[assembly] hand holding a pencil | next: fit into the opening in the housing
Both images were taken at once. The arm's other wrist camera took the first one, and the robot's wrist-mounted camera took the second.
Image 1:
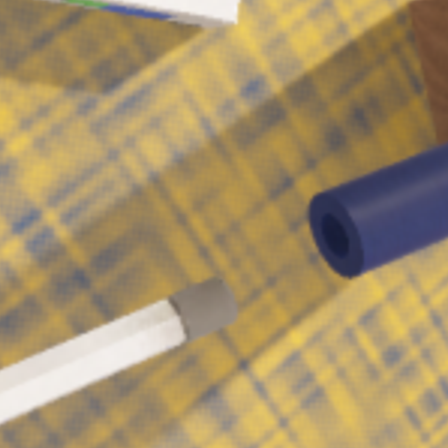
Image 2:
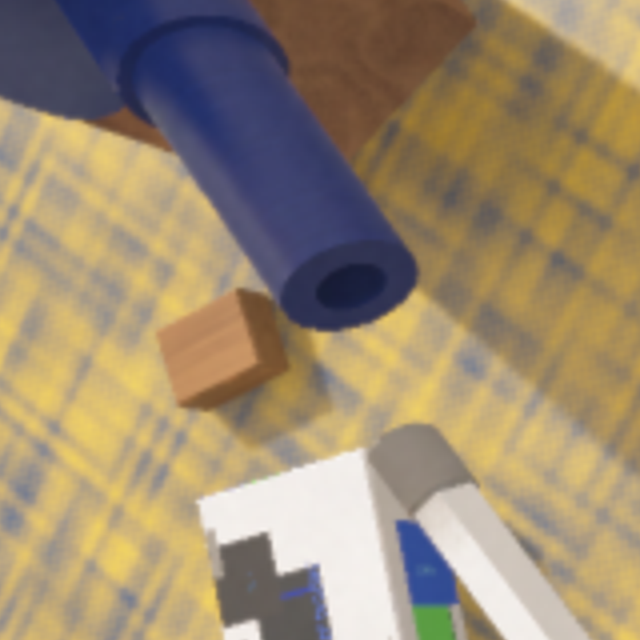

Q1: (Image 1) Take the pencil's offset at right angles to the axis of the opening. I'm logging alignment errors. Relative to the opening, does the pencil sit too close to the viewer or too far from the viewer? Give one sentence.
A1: It sits too close to the viewer.
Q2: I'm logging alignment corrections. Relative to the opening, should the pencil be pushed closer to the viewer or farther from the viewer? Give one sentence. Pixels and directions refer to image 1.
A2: It should be pushed farther from the viewer.
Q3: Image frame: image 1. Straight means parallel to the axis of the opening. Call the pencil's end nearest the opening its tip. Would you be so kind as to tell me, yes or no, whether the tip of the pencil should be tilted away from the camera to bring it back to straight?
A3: Yes
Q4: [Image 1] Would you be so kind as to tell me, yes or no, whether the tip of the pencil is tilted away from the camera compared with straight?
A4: No
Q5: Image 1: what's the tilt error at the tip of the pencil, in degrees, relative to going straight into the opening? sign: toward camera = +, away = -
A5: +2°
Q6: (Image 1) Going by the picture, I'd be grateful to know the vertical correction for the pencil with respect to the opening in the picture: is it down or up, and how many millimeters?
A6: Up, 3.3 mm
